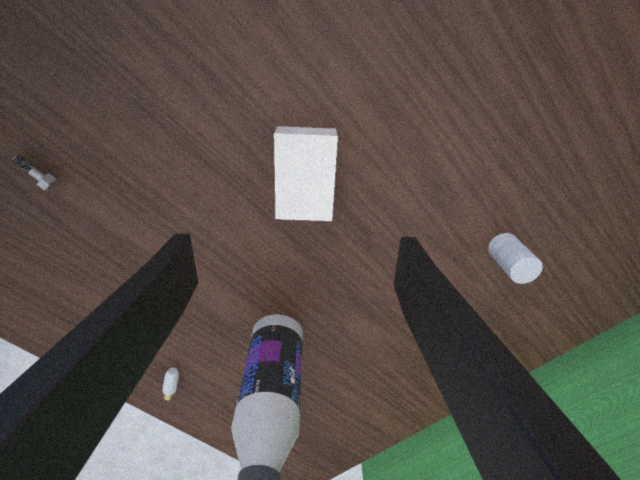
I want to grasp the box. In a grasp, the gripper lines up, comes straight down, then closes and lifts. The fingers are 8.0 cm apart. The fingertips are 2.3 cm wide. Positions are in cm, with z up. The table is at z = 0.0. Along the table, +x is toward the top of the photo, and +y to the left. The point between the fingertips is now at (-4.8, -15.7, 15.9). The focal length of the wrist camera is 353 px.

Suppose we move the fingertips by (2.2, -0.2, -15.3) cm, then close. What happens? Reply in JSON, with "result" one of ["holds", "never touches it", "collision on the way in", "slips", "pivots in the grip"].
{"result": "holds"}
